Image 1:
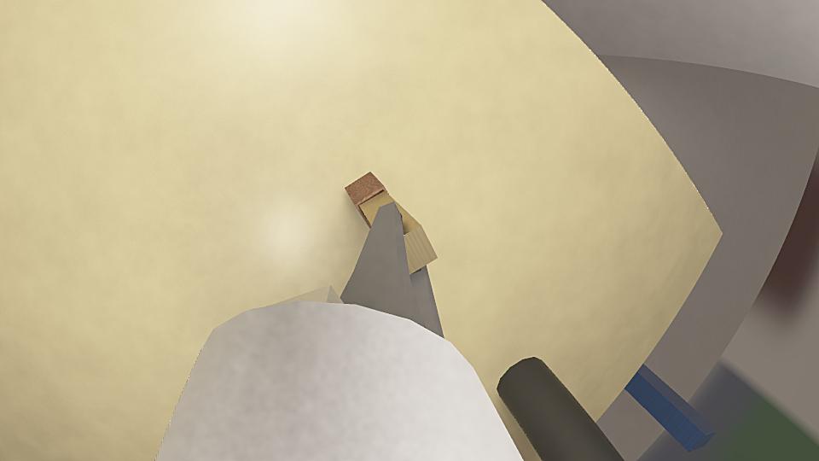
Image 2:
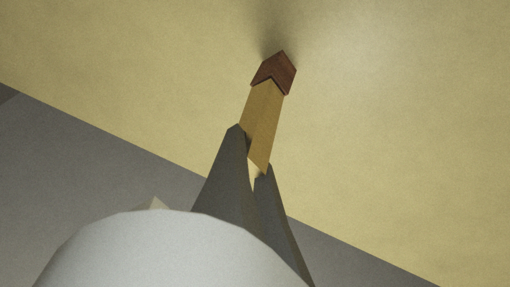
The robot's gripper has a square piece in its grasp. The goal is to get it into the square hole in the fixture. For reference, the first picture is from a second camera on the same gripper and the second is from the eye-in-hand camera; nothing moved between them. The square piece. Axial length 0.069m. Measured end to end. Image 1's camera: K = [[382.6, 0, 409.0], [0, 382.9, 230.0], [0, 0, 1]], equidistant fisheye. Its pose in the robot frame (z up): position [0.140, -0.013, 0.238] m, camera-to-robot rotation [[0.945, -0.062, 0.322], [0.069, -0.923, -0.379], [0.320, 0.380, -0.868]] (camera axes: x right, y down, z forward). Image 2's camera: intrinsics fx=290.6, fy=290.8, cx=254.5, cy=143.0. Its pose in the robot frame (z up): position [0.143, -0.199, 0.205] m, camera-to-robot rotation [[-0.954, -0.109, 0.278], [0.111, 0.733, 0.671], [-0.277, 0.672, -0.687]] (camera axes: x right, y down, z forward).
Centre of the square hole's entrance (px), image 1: (377,209)
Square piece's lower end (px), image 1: (378,210)
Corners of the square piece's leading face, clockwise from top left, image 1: (359,205), (384,190), (397,215), (372,229)
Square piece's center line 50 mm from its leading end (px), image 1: (400,237)
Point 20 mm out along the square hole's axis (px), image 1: (386,221)
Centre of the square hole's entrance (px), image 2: (268,90)
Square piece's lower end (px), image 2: (267,91)
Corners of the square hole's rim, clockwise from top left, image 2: (252,85), (271,75), (285,94), (266,103)
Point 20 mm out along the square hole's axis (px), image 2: (261,106)
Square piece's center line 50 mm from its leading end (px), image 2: (252,144)
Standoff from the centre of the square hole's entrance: 2 mm
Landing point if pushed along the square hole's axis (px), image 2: (268,89)
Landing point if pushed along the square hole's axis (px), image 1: (377,209)
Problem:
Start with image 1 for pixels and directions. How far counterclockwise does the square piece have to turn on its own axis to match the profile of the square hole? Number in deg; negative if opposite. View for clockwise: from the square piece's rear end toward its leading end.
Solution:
3
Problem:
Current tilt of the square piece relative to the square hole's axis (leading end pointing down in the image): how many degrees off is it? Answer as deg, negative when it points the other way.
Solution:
5
